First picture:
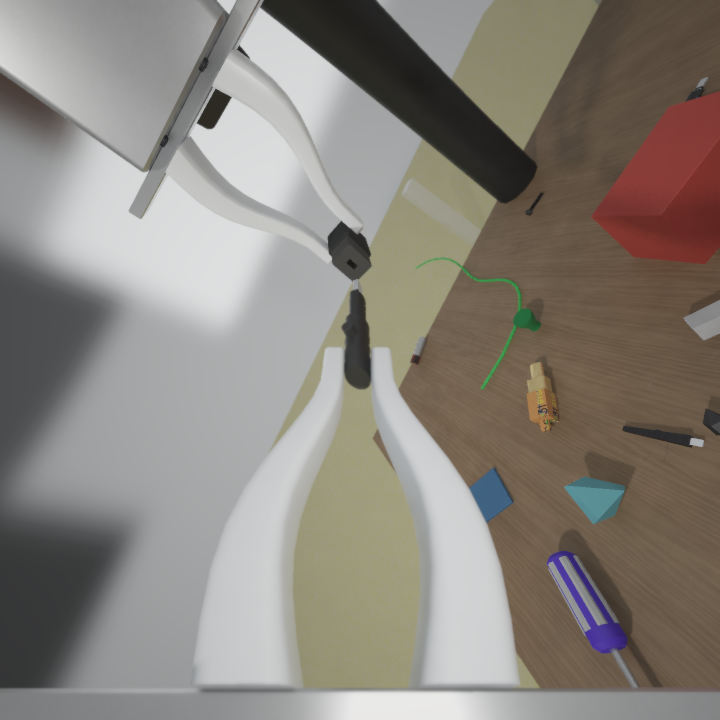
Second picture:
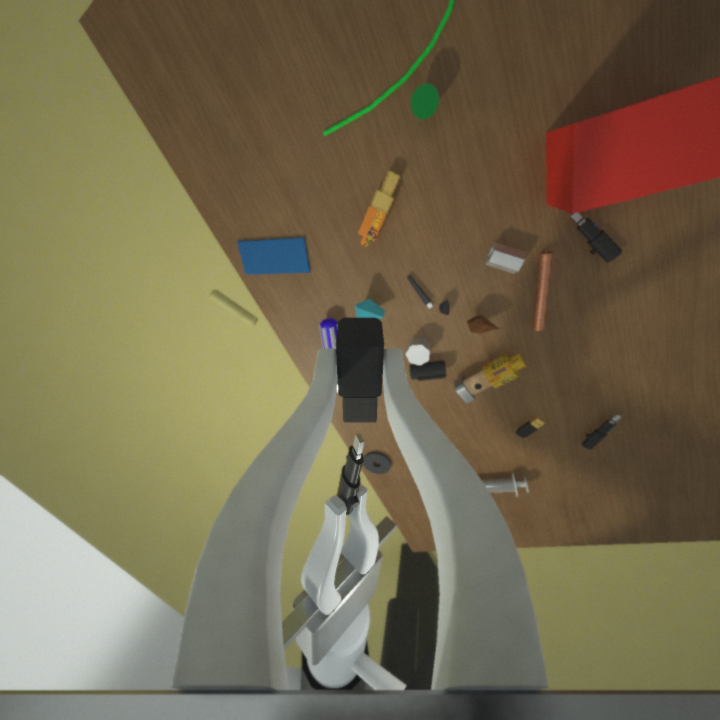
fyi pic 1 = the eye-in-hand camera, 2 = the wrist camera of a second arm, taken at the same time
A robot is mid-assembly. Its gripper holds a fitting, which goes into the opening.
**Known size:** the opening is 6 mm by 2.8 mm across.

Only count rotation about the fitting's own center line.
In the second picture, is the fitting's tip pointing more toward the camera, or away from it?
toward

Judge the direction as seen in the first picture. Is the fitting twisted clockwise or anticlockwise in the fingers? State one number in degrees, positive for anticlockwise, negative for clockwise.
22
